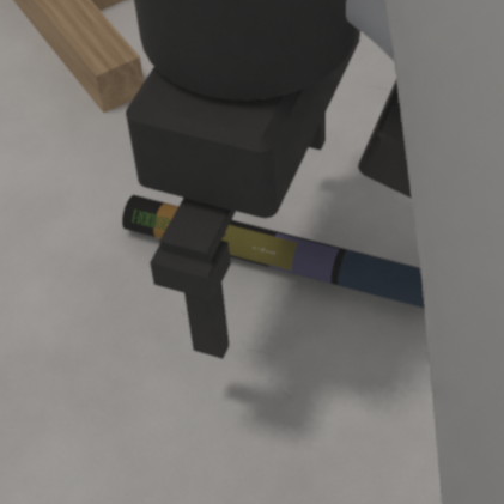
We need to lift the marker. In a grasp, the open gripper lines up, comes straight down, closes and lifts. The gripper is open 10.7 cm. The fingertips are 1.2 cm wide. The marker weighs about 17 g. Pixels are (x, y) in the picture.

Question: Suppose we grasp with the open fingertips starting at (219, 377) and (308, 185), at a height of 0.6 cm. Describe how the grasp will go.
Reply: It's held firmly, and lifts cleanly.
